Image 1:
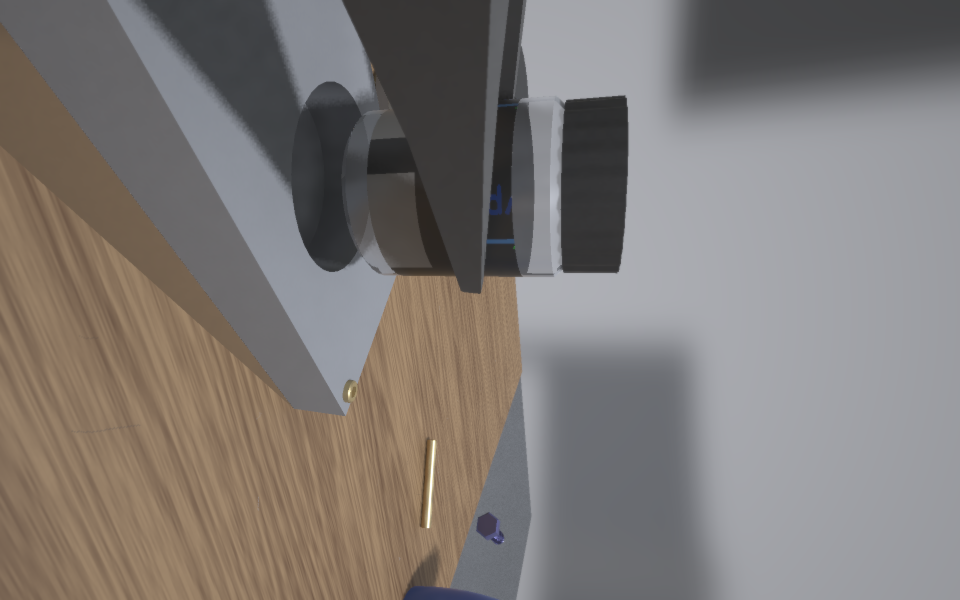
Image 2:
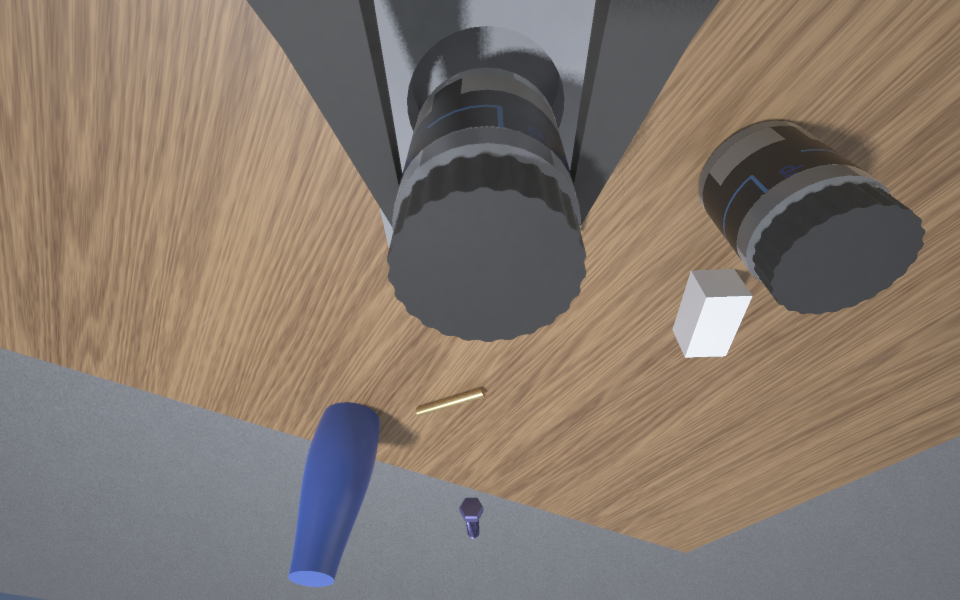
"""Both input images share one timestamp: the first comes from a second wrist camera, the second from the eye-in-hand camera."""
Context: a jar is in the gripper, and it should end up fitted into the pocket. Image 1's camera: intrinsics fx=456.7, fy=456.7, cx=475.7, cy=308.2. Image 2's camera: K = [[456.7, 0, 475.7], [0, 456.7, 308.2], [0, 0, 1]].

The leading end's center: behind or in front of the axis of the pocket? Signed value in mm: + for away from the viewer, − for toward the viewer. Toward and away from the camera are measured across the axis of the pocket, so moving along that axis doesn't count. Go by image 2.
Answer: 3.6

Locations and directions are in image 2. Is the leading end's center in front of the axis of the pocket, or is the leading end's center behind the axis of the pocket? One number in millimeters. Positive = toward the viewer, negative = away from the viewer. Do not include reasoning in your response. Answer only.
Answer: -3.6

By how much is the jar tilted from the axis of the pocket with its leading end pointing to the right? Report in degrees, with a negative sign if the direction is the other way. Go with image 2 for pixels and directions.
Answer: 0

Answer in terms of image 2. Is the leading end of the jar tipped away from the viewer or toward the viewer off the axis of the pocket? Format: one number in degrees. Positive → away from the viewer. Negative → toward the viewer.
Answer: 8

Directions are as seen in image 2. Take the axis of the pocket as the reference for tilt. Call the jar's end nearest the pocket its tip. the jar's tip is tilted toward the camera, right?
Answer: no
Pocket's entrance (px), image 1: (339, 181)
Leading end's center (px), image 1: (378, 196)
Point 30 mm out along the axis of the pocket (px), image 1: (457, 192)
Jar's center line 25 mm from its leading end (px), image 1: (474, 193)
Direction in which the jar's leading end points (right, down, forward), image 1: [-0.97, -0.03, 0.23]
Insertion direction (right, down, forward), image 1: [-0.99, -0.11, 0.11]
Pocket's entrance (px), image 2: (485, 111)
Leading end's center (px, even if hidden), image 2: (485, 141)
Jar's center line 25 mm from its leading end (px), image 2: (486, 186)
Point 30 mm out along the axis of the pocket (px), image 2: (485, 176)
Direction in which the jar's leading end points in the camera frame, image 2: [0.01, -0.70, 0.71]
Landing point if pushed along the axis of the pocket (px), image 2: (485, 123)
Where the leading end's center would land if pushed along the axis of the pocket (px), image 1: (342, 193)

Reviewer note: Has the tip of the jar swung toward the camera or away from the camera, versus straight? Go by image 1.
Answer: The tip has swung 6° away from the camera.

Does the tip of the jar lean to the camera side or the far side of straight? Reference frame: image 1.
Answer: It leans to the far side, by 6°.
